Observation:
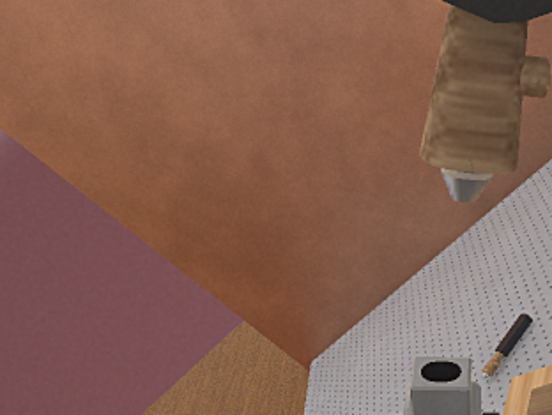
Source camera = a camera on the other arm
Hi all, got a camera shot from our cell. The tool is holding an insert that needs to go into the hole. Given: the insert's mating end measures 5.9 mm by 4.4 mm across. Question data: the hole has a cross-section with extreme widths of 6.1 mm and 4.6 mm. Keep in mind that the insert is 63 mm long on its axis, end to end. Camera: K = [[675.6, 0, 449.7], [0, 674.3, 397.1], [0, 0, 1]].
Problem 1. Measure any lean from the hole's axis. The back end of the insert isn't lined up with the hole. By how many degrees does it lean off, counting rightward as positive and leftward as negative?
+8°
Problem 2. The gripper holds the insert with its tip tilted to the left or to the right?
The tip is tilted to the left.
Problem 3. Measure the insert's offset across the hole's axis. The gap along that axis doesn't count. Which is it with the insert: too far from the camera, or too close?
Too close to the camera, 1 mm.
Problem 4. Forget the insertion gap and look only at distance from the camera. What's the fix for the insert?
Move it away from the camera.
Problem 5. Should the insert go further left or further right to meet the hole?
left
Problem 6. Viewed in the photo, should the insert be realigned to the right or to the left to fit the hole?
Left
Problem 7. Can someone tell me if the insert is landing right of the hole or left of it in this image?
It's landing right of it.
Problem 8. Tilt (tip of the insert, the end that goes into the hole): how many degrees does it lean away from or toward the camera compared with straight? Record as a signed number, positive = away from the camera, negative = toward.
-5°
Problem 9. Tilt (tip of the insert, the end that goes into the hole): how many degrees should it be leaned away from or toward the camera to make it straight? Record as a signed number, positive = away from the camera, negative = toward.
5°
